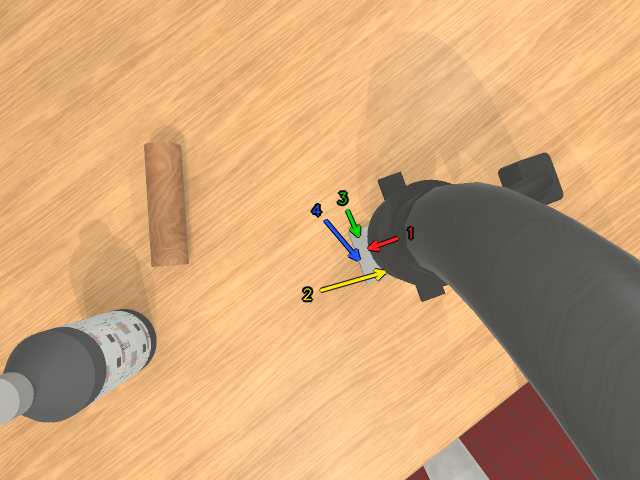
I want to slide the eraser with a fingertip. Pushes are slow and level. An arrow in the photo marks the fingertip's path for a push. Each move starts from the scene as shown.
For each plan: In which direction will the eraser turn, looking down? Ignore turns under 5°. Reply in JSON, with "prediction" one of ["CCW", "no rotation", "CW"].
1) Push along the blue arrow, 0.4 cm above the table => {"prediction": "no rotation"}
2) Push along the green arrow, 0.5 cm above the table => {"prediction": "no rotation"}
